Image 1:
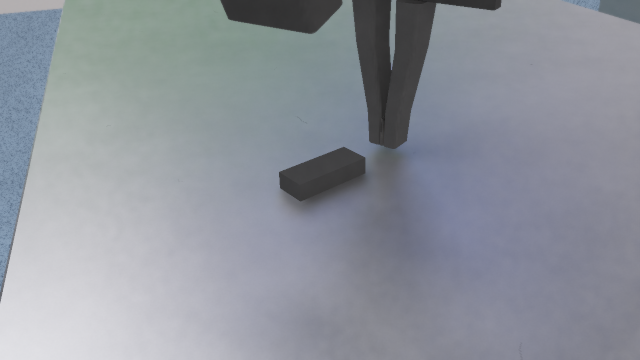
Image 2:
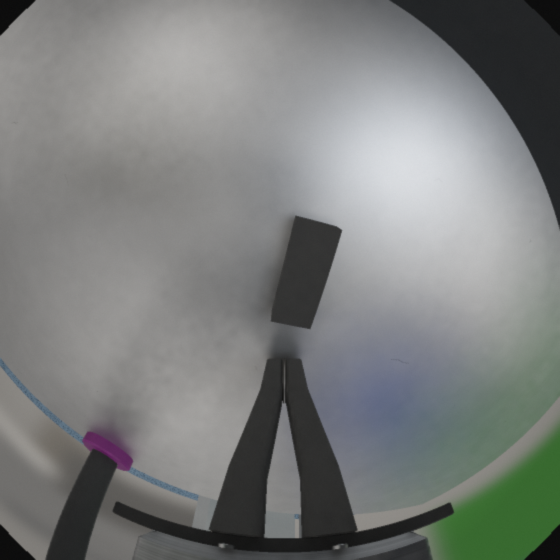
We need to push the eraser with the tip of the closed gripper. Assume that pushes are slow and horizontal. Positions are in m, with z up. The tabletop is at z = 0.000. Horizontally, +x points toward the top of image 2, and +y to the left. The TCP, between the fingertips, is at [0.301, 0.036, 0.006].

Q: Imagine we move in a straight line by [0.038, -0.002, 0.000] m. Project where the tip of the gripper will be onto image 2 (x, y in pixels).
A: [288, 314]

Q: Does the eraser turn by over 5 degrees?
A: No.
